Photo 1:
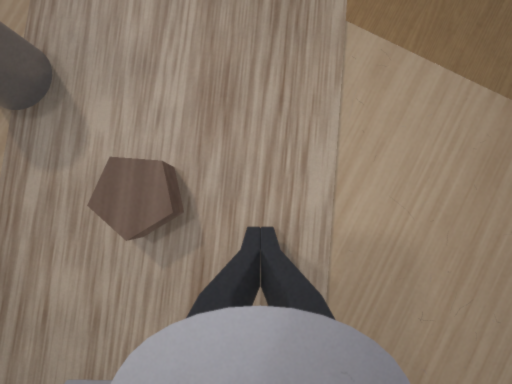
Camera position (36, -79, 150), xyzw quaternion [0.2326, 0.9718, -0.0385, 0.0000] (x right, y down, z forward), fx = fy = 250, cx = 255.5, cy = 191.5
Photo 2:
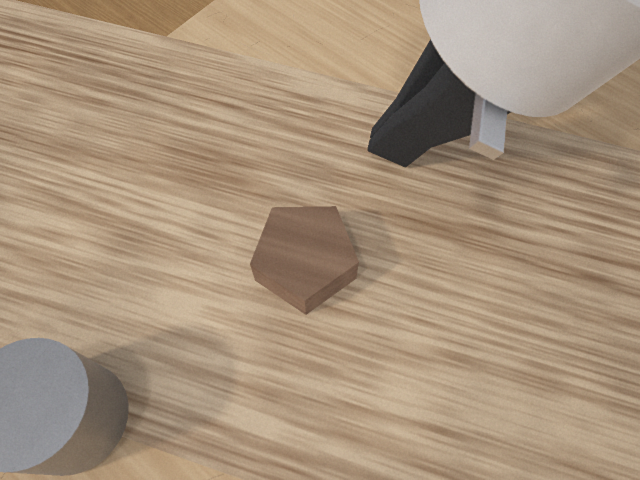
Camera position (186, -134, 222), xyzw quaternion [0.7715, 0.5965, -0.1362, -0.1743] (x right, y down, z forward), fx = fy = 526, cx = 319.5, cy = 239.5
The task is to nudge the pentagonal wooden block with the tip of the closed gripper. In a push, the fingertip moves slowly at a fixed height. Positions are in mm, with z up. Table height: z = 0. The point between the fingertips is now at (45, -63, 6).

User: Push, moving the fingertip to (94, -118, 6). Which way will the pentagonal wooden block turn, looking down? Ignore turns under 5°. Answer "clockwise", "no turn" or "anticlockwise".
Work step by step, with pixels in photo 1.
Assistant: The push goes from (260, 244) to (141, 196).
In photo 1, it goes mostly left.
The center of mass is at (140, 196).
The push's line passes through the center of mass.
Pushing left, through the center of mass, slides it with almost no turn.
Answer: no turn
